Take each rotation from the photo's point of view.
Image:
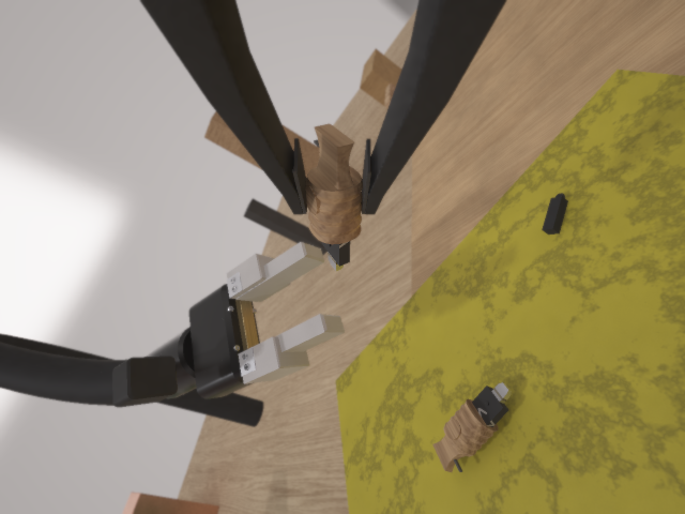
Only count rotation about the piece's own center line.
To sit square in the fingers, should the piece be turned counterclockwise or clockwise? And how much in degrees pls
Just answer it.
29 degrees clockwise
